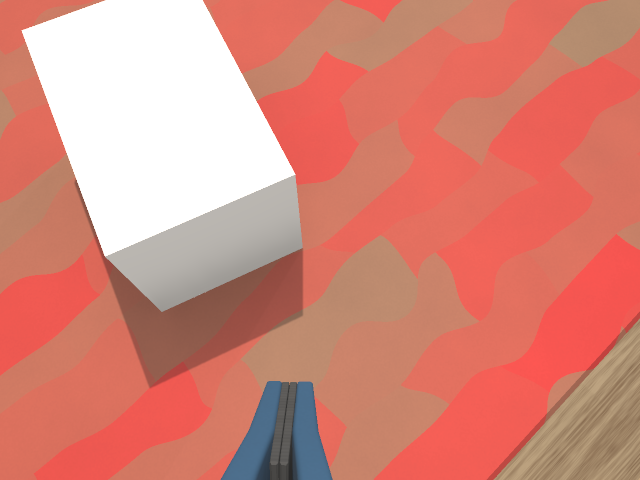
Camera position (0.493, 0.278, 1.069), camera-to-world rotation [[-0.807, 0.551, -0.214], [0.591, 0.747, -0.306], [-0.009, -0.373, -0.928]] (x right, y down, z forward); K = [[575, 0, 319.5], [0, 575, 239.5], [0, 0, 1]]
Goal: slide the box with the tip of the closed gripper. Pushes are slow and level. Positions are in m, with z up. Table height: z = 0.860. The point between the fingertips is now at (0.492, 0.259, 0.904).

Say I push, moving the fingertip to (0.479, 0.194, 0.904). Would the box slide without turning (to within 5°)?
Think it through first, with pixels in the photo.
The push goes from (289, 410) to (203, 212).
In the photo, it goes mostly up.
The center of mass is at (173, 148). Projected to the push's height, it's at (163, 125).
The push's line passes through the center of mass.
Pushing up, through the center of mass, slides it with almost no turn.
Answer: Yes

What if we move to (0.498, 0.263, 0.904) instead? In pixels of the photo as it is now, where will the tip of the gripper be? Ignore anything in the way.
(279, 436)

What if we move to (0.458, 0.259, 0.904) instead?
(386, 337)

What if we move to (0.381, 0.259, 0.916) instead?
(590, 178)
